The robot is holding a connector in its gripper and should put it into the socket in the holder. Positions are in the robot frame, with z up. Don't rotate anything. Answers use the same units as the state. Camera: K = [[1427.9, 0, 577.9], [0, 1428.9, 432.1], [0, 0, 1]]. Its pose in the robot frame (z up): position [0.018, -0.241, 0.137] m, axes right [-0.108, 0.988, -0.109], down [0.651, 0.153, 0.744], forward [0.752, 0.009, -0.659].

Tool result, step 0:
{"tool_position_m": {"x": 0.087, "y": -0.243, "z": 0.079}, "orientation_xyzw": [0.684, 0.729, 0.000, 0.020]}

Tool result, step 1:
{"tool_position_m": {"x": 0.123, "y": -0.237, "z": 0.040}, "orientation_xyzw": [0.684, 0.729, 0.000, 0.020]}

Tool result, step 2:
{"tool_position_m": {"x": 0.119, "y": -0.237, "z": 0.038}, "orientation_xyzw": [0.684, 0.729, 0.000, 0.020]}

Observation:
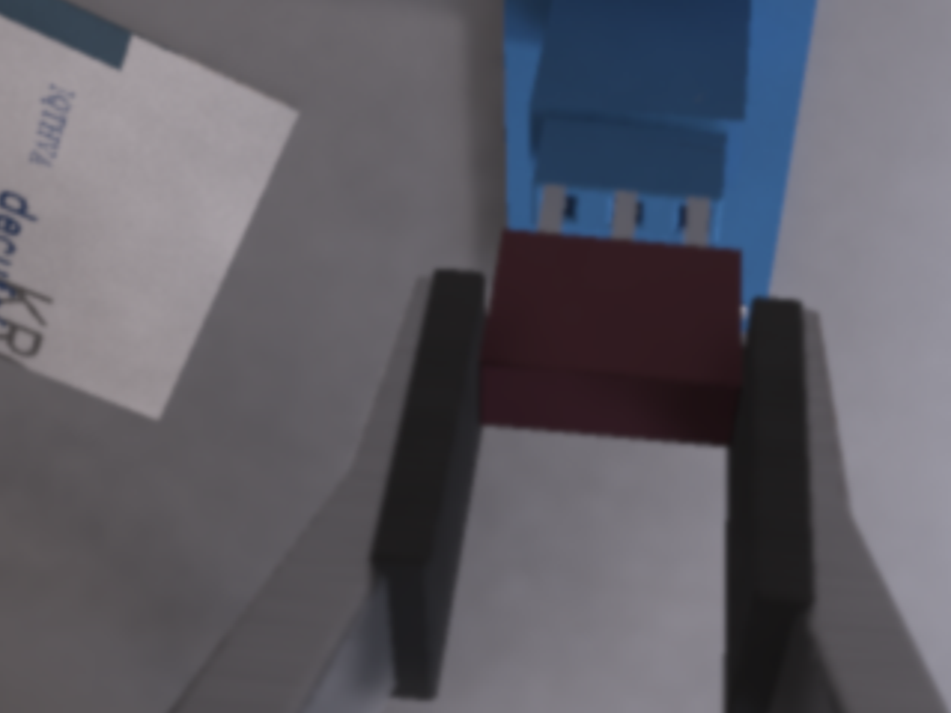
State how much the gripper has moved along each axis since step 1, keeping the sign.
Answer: {"x": -0.004, "y": 0.000, "z": -0.002}
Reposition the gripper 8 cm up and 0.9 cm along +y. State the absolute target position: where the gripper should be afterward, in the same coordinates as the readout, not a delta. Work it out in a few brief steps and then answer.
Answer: Now at {"x": 0.119, "y": -0.237, "z": 0.038}
Move by {"x": 0.000, "y": 0.009, "z": 0.080}
x: 0.119 + 0.000 = 0.119
y: -0.237 + 0.009 = -0.228
z: 0.038 + 0.080 = 0.118
Answer: {"x": 0.119, "y": -0.228, "z": 0.118}
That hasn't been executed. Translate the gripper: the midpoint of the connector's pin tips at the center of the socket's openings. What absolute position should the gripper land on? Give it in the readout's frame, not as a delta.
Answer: {"x": 0.128, "y": -0.237, "z": 0.030}
